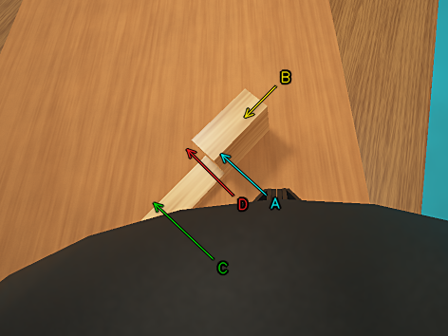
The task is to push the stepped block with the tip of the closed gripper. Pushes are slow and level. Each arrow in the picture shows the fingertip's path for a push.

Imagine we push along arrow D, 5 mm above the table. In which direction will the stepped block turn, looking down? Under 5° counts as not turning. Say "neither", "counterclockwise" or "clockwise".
clockwise
